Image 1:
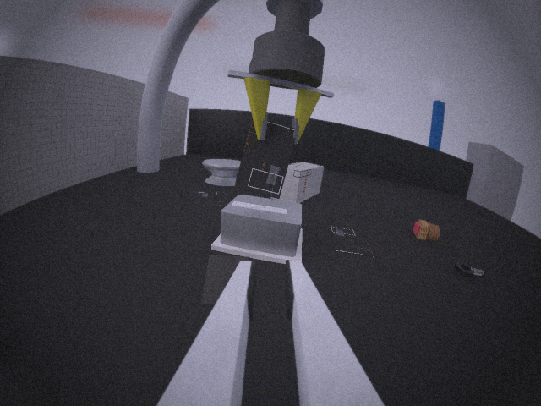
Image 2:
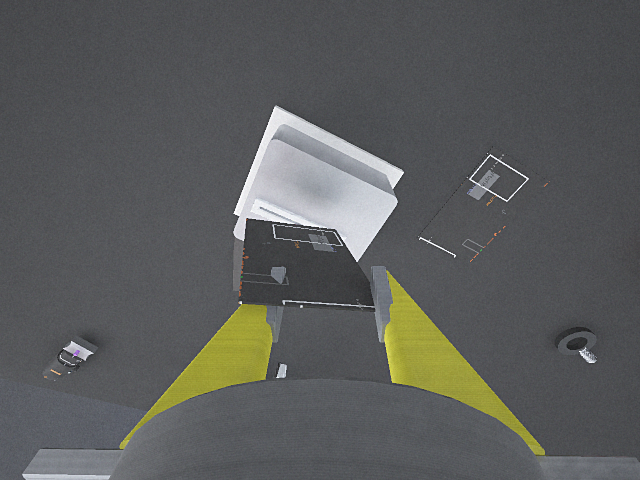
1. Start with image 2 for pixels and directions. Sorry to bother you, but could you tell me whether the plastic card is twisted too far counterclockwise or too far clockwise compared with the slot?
Counterclockwise

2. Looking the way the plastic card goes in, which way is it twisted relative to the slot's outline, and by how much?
Counterclockwise, 14°

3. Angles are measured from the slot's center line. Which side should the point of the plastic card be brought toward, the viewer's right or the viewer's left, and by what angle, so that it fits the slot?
The viewer's right, 10°

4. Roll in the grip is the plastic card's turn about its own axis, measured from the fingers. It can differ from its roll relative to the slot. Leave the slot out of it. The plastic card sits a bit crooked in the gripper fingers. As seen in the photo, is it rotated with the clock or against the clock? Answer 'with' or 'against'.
with

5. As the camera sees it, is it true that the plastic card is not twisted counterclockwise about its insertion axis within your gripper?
Yes

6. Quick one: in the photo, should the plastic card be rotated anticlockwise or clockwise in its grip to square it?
It should be rotated anticlockwise in its grip.

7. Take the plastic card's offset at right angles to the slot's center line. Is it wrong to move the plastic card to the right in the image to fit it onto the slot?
No

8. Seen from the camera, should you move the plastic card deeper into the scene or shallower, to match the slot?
Deeper

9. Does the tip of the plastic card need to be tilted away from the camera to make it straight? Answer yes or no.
no

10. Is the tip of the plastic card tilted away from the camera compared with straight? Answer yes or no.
yes

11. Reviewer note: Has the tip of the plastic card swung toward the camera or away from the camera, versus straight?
The tip has swung 12° away from the camera.
